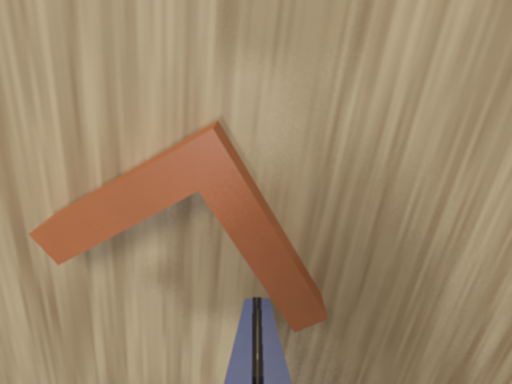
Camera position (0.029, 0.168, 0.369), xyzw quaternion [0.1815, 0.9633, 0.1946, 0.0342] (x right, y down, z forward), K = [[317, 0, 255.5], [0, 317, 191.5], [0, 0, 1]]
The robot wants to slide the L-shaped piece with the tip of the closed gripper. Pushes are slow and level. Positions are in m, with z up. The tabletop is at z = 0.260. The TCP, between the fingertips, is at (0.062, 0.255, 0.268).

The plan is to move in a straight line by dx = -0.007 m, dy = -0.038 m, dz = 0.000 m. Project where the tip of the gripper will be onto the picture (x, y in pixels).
(235, 223)

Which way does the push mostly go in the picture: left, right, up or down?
up

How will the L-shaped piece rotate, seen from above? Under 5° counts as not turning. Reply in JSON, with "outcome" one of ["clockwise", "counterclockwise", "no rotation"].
{"outcome": "counterclockwise"}
